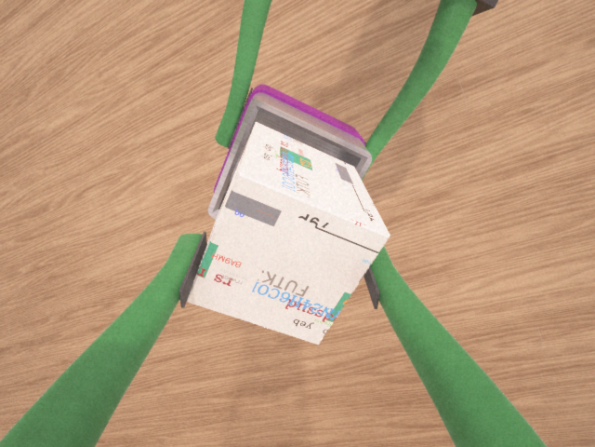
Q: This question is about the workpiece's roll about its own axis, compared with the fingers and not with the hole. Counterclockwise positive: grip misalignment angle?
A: -23°
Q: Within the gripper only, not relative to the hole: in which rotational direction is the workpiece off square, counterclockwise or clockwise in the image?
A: Clockwise
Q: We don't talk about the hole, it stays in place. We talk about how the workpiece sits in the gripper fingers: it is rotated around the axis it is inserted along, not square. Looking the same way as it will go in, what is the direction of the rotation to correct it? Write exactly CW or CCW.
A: CCW
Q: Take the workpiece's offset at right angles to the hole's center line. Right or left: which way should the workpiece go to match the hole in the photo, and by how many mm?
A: Right, 1.7 mm
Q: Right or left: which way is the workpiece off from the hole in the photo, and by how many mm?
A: Left, 1.7 mm
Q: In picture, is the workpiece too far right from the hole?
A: No
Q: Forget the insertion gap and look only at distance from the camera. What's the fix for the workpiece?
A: Move it away from the camera.
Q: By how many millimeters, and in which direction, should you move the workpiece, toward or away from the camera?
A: 3.8 mm away from the camera
